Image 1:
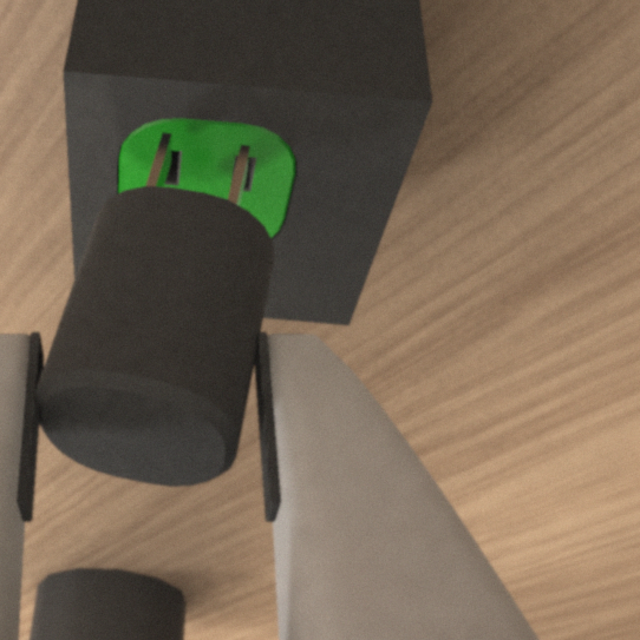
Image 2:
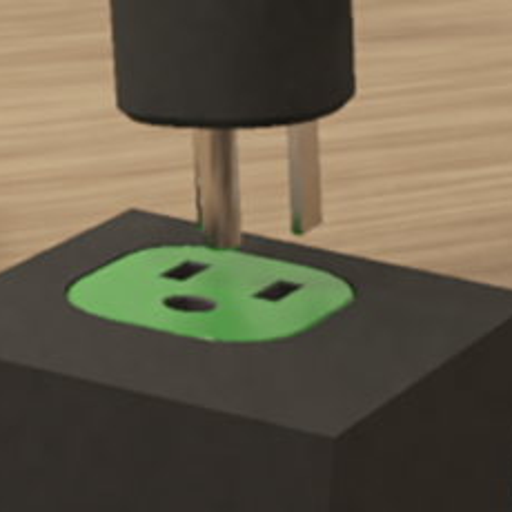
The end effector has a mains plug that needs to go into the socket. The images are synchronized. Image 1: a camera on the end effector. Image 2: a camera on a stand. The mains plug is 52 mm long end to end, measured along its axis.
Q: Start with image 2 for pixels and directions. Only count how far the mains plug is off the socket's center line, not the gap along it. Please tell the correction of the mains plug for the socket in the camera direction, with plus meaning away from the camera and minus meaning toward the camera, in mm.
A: -8 mm
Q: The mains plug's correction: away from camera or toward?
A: Toward the camera.
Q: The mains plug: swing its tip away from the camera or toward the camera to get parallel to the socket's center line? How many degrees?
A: 5° away
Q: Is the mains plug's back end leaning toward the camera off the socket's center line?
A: No
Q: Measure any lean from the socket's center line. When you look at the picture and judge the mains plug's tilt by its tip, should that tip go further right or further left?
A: The tip should go further left.
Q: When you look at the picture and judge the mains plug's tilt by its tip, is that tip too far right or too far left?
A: The tip is too far right.
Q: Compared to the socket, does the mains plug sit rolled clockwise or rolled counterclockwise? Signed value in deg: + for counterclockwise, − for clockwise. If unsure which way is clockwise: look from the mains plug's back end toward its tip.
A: 2
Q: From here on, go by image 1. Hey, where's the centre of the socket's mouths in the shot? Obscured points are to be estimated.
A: (204, 191)
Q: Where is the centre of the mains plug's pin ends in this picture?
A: (203, 175)
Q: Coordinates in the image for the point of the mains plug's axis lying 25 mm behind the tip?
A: (173, 289)
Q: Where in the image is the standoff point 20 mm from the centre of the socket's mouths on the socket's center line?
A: (197, 280)
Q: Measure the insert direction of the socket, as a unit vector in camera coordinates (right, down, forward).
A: [0.08, -0.83, 0.56]
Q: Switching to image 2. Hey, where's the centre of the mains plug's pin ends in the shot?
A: (243, 237)
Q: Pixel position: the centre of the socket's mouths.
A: (212, 291)
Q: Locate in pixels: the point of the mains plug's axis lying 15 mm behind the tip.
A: (236, 116)
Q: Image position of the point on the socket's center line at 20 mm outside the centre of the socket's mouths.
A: (222, 131)
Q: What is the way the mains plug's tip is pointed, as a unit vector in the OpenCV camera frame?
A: [0.04, 0.94, 0.34]
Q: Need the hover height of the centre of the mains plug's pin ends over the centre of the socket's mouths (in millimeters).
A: 5
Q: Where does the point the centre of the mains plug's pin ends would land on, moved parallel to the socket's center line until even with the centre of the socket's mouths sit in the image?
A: (240, 272)
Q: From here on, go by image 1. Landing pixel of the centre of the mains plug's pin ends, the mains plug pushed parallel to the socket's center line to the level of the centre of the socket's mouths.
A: (205, 155)
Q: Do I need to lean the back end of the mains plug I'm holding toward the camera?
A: No.
